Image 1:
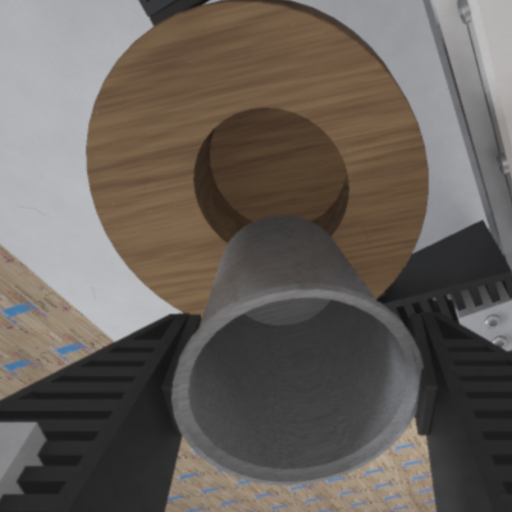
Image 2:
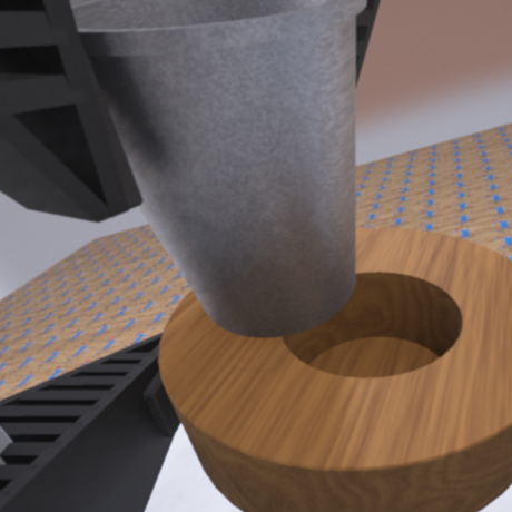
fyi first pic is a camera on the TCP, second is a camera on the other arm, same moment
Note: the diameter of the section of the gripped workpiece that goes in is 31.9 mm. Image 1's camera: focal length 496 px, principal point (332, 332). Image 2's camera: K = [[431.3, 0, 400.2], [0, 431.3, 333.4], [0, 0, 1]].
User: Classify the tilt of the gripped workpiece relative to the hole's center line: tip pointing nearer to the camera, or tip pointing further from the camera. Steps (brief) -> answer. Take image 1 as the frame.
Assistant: Tip at (282, 274)
30 mm back along its center line: (292, 338)
If it were straight, that would be at (271, 345)
The difference has a component of 9.4 px nearer to the camera
At about 3.8 px/mm, that's 9.4 / 3.8 = 2.5 mm
Its back end leans asin(2.5 / 30) = 5° that way, so its tip points further from the camera
Answer: further
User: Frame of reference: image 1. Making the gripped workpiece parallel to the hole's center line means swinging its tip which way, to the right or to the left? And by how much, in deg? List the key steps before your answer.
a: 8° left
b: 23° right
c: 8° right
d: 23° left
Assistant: Tip at (282, 274)
30 mm back along its center line: (292, 338)
If it were straight, that would be at (271, 345)
The difference has a component of 19.4 px to the right
At about 4.79 px/mm, that's 19.4 / 4.79 = 4.1 mm
Its back end leans asin(4.1 / 30) = 8° that way, so its tip points to the left
Answer: c
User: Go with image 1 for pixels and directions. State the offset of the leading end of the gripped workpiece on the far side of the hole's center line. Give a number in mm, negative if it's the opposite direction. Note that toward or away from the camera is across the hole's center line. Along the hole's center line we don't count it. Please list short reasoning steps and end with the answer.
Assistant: Image 1: tip at (282, 274), hole at (271, 190)
Image 2: tip at (281, 283), hole at (372, 316)
Let g be the gap along the axis, d the offset away from image 1's camera, and s the offset to the right in image 1
s ≈ 6.6 mm
In image 1 it looks 19.4 mm out along the axis: 0.36 g + 0.93 d - 0.07 s = 19.4
In image 2 it looks 7.9 mm out along the axis: 0.82 g + 0.39 d - 0.42 s = 7.9
Solving: g = 3.5 mm, d = 20.0 mm
Answer: 20.0
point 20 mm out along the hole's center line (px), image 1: (262, 225)
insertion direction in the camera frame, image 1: [0.00, -0.59, 0.81]
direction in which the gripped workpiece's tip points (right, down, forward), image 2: [0.02, 0.69, 0.73]
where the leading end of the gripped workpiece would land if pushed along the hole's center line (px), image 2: (284, 297)
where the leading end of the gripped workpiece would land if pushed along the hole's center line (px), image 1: (283, 267)
